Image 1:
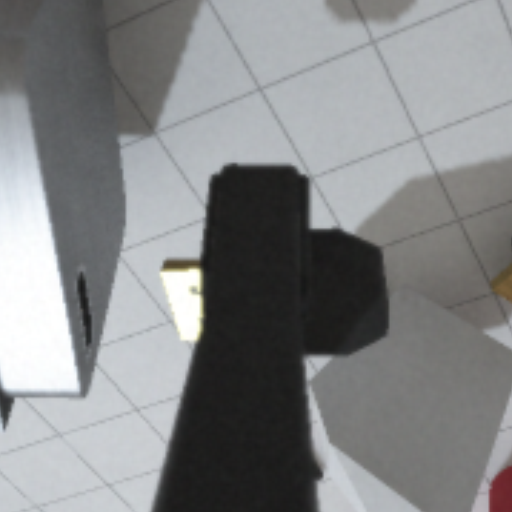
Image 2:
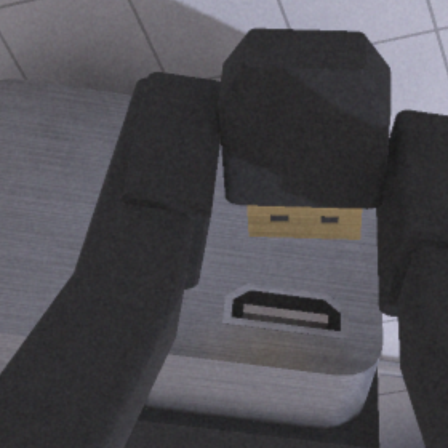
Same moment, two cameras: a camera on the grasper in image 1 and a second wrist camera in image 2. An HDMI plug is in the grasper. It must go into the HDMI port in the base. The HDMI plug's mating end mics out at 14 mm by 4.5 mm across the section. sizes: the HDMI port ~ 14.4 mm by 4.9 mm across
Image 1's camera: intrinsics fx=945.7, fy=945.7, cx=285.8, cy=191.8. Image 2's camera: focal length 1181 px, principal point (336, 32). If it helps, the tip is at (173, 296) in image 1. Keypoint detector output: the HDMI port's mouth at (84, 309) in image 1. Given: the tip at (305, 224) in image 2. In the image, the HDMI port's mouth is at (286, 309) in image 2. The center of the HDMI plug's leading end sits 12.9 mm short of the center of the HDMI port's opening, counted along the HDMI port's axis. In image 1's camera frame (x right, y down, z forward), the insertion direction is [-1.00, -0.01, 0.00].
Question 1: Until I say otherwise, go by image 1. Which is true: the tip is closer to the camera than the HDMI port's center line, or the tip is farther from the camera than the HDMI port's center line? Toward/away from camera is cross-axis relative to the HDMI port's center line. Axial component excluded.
Farther
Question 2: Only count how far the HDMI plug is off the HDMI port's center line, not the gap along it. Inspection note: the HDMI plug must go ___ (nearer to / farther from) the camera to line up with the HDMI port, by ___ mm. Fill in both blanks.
Nearer to, 2.4 mm
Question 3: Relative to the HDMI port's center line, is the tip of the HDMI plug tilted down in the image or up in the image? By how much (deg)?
2° down
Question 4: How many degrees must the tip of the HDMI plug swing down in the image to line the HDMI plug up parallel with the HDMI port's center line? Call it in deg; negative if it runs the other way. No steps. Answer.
-2
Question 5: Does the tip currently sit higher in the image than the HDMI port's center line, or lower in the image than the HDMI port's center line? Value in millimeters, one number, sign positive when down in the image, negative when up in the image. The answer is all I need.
-2.2
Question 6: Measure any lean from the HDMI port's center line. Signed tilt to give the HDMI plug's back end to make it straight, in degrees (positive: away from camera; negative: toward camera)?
+12°
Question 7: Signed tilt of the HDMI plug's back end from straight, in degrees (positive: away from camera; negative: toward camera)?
-12°
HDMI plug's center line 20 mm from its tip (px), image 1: (303, 293)
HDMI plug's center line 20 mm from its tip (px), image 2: (305, 121)
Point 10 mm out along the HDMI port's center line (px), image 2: (299, 259)
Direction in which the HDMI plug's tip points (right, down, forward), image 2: [-0.02, 0.71, 0.70]
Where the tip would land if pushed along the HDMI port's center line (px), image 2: (288, 290)
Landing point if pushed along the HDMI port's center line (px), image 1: (88, 294)
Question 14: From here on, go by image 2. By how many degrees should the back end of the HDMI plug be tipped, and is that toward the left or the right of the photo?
8°, toward the right.
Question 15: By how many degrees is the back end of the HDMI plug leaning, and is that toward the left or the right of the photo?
8°, toward the left.
